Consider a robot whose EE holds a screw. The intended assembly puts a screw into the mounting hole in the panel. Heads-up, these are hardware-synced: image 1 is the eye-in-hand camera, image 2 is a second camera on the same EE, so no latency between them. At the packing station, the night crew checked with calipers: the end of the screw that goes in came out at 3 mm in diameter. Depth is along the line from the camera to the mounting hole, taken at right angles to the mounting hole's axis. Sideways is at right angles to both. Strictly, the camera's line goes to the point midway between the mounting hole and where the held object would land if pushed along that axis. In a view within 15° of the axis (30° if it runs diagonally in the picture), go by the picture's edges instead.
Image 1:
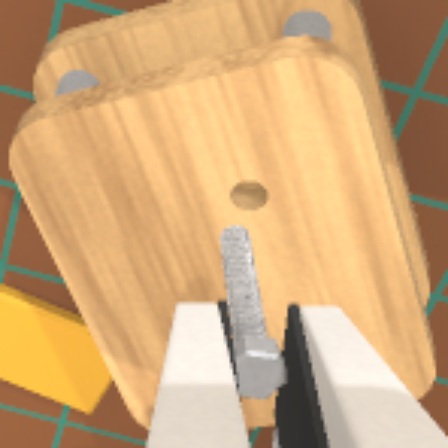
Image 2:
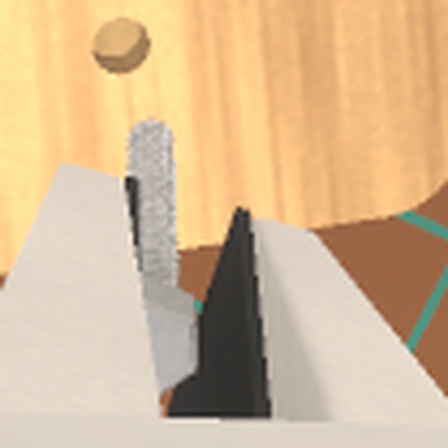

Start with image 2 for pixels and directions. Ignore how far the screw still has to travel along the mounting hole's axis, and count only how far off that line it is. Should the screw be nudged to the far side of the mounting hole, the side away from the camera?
No
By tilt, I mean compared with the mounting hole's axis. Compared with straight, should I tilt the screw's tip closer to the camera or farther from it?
Farther from the camera.
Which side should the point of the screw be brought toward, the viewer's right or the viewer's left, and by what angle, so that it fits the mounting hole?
The viewer's left, 11.5°
